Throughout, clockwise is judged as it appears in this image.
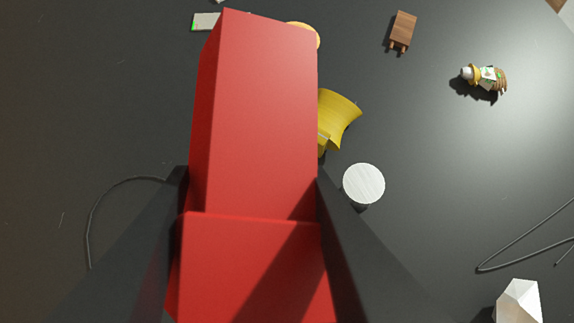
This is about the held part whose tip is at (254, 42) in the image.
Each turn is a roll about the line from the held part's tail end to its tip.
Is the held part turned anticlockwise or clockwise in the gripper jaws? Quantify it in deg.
Clockwise, 20°
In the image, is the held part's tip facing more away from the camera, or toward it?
Away
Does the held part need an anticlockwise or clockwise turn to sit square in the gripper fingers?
Anticlockwise
